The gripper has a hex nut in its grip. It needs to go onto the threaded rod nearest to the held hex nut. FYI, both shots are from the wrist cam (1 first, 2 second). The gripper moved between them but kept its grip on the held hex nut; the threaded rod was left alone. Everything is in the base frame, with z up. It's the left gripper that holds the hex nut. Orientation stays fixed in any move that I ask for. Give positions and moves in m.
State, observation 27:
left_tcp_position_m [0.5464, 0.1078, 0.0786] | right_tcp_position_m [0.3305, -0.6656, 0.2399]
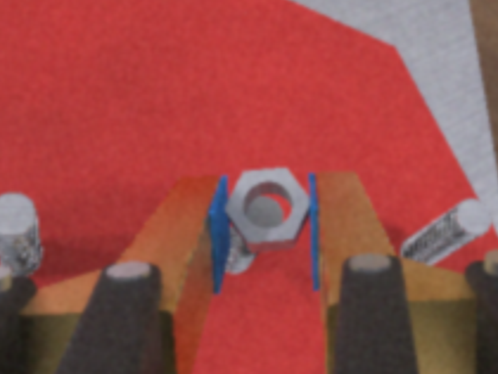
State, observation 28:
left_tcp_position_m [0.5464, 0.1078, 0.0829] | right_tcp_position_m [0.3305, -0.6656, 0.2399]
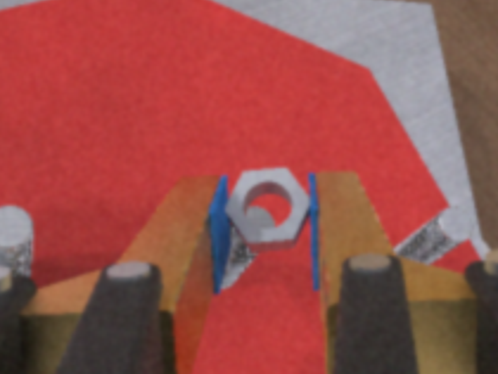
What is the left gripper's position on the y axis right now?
0.1078 m
